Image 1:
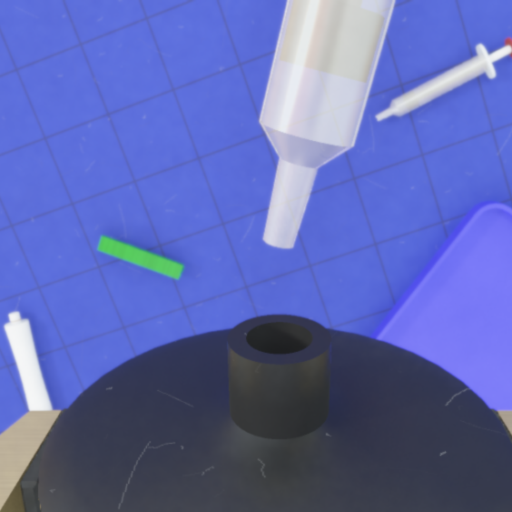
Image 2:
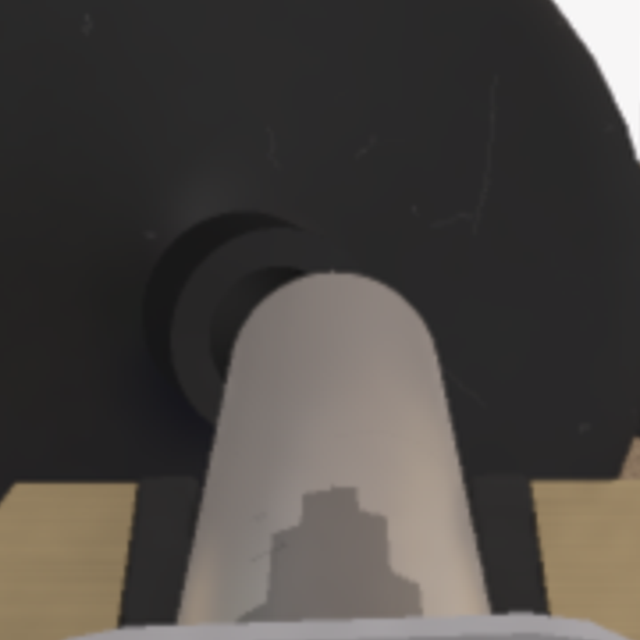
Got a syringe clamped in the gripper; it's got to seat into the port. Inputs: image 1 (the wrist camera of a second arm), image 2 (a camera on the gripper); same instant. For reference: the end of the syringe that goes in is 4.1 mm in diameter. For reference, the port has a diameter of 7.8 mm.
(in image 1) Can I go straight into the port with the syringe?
No. Swing the syringe's tail end 14° left and 3° closer to the camera, pivoting on its tip. Shift the syringe 2 mm farther from the camera. Then push it straight in.
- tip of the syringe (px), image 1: (278, 242)
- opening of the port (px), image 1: (279, 337)
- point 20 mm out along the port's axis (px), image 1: (279, 168)
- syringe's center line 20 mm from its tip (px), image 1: (328, 48)
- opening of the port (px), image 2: (276, 335)
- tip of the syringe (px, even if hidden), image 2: (334, 328)
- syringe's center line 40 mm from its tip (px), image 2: (334, 548)
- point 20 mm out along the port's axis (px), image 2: (367, 396)
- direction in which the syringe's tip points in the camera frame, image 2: [-0.02, -0.01, 1.00]
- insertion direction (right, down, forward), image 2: [-0.26, 0.03, 0.97]
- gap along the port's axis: 13 mm
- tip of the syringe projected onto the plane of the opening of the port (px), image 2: (280, 296)
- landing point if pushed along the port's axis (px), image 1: (278, 346)
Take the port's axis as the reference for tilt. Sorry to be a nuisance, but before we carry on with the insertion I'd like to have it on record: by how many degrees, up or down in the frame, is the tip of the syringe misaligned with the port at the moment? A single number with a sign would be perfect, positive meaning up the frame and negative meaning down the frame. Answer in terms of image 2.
+3°
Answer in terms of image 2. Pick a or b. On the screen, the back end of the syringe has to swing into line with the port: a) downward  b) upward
b
